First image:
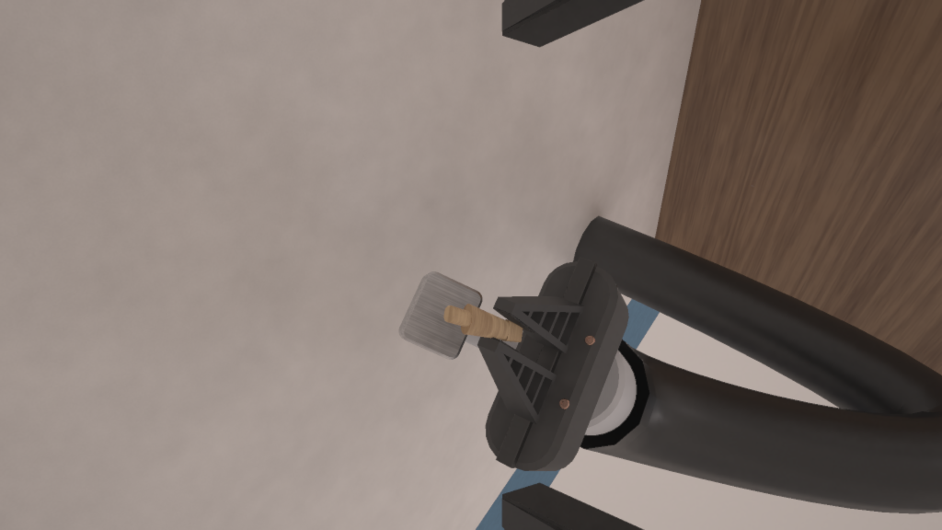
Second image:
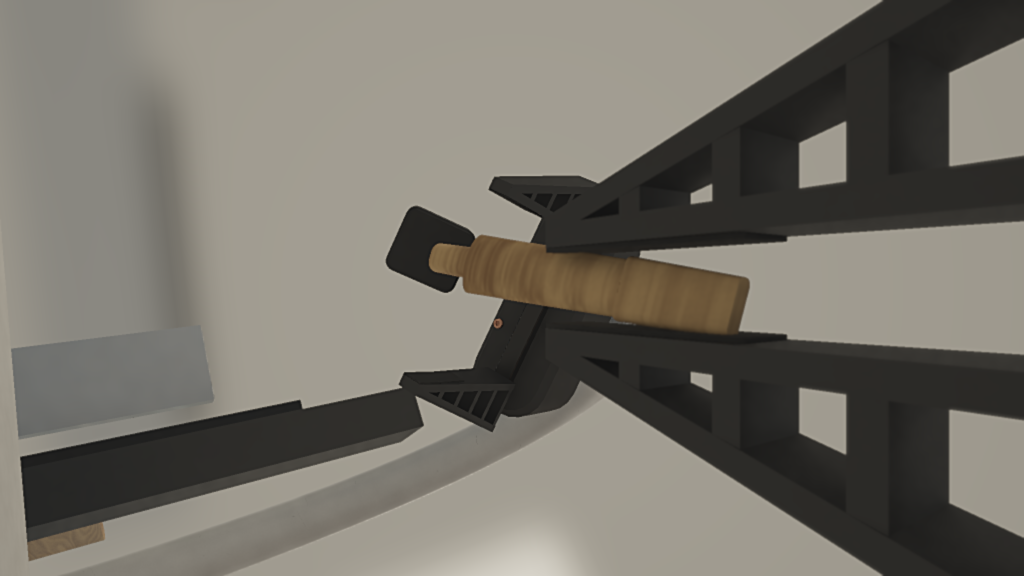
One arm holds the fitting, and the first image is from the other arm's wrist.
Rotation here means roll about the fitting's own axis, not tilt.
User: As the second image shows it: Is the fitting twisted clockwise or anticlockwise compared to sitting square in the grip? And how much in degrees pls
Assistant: 14 deg clockwise

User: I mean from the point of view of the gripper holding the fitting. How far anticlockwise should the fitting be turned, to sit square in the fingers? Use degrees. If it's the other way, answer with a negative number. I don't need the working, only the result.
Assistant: +14

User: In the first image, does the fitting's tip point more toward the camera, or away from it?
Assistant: toward

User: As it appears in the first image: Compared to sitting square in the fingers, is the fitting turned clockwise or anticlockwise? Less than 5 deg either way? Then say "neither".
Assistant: anticlockwise
